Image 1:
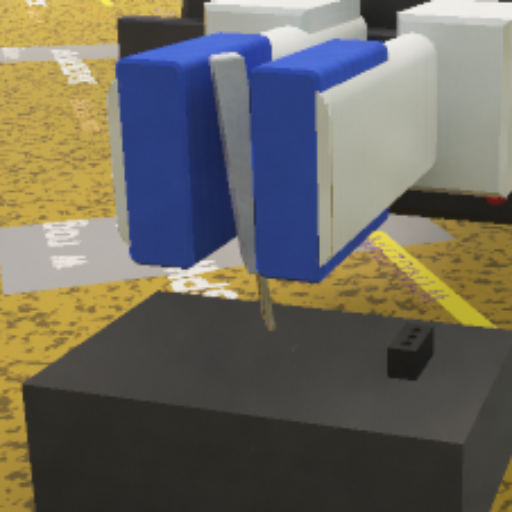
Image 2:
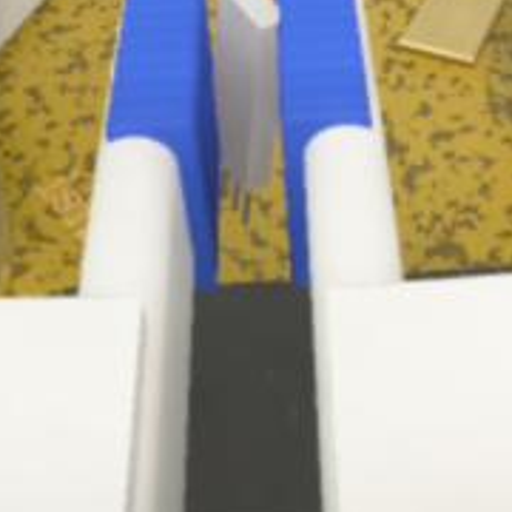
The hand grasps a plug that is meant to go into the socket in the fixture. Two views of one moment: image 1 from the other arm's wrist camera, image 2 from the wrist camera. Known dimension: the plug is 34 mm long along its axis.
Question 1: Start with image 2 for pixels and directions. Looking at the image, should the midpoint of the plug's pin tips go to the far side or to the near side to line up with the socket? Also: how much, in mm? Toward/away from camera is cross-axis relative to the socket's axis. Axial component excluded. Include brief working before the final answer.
Image 2: lower end at (234, 209), socket at (138, 389)
Image 1: lower end at (269, 323), socket at (411, 336)
Let g be the gap along the axis, d the offset away from image 2's camera, and s the offset to the right in image 2
s ≈ 16.1 mm
In image 2 it looks 18.9 mm out along the axis: 0.56 g + 0.82 d - 0.09 s = 18.9
In image 1 it looks 1.6 mm out along the axis: 0.92 g - 0.4 d + 0.04 s = 1.6
Solving: g = 9.1 mm, d = 18.6 mm
Final answer: near side, 18.6 mm
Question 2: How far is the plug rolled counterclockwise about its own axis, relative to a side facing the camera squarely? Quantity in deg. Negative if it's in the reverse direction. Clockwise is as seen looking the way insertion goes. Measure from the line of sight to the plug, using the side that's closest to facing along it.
+35
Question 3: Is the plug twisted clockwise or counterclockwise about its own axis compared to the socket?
counterclockwise
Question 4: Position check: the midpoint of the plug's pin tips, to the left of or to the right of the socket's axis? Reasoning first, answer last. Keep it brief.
Lower end at (234, 209), socket at (138, 389)
Gap along the axis ≈ 9.1 mm
Pushed straight in, it lands at (240, 255)
Its miss has a component of 125.7 px right
Scale that way ≈ 7.81 px/mm
Offset = 125.7 / 7.81 = 16.1 mm
Final answer: right
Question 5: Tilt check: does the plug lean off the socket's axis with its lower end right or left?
left
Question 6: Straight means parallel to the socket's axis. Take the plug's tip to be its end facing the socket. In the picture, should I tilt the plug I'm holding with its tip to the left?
No
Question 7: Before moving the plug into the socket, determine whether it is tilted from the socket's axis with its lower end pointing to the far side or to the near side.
far side
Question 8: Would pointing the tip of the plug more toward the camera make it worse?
No
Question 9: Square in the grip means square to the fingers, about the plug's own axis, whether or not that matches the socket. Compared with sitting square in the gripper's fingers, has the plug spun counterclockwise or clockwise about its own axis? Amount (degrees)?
counterclockwise, 31 degrees
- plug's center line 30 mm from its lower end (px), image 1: (230, 86)
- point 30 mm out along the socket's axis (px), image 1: (412, 133)
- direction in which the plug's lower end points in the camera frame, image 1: [0.11, 0.97, 0.24]
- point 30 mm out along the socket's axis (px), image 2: (93, 227)
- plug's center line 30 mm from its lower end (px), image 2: (251, 26)
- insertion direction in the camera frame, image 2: [0.07, 0.78, 0.63]
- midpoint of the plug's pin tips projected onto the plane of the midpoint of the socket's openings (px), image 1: (271, 389)
